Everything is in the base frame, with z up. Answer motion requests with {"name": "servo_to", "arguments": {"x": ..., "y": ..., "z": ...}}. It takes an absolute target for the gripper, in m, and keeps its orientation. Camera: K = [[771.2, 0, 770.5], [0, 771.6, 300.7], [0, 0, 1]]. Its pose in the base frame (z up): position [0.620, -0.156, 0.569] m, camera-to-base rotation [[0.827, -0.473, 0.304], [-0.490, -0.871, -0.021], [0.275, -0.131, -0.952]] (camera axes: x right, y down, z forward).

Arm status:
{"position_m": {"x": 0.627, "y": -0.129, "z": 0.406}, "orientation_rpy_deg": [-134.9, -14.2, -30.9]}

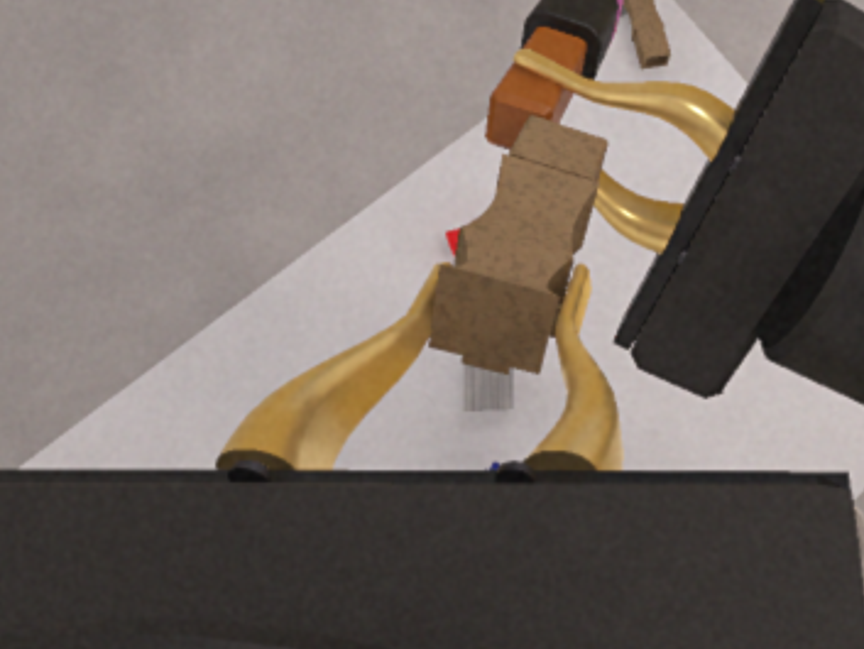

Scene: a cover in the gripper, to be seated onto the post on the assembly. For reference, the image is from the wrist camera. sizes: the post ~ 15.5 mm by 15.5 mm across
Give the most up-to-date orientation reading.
[-134.9, -14.2, -30.9]
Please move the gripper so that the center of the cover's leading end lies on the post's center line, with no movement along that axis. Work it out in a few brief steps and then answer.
Now at {"x": 0.627, "y": -0.129, "z": 0.406}
Move by {"x": -0.007, "y": 0.011, "z": 0.003}
x: 0.627 - 0.007 = 0.620
y: -0.129 + 0.011 = -0.118
z: 0.406 + 0.003 = 0.409
Answer: {"name": "servo_to", "arguments": {"x": 0.620, "y": -0.118, "z": 0.409}}
